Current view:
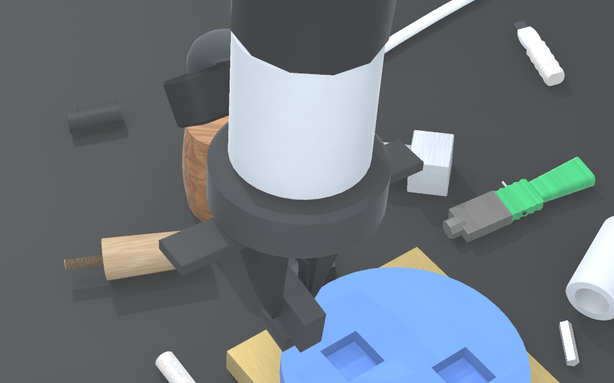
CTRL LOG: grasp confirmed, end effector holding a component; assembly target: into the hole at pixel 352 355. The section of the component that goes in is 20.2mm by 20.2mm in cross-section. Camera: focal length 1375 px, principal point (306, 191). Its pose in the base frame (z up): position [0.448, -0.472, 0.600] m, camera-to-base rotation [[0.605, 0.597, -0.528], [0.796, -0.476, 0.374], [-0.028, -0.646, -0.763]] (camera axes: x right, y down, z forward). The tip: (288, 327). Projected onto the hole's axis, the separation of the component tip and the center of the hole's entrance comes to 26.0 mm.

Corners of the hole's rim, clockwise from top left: (320, 351), (355, 330), (384, 360), (348, 382)
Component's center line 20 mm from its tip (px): (291, 306)
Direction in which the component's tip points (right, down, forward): [-0.08, 0.58, 0.81]
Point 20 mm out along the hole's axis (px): (355, 330)
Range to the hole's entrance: 69.2 cm
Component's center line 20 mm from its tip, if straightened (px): (290, 301)
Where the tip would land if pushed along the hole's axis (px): (285, 360)
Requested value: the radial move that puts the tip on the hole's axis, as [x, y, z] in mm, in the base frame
[16.5, 29.0, -3.4]
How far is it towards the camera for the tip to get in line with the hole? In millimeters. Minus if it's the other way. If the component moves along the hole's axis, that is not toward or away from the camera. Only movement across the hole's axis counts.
-7.8
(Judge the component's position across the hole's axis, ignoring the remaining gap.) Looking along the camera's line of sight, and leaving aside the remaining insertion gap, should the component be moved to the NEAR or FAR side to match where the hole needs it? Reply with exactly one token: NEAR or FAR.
FAR
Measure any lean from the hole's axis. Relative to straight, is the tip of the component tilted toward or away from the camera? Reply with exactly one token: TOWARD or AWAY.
AWAY
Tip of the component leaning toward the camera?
No
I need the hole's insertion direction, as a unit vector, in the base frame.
[0.00, -0.12, -0.99]
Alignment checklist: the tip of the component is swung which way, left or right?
left
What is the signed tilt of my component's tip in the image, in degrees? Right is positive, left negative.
-2°
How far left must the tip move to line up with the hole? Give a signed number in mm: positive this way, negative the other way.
-32.6
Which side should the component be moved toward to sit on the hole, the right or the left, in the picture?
right
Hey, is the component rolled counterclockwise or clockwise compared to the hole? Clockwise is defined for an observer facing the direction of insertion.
Clockwise
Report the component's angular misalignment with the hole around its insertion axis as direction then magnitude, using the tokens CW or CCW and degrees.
CW 3
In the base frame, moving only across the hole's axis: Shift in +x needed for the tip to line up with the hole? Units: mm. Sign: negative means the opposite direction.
16.5
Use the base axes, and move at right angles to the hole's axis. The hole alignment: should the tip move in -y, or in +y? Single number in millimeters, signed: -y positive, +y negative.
-29.0
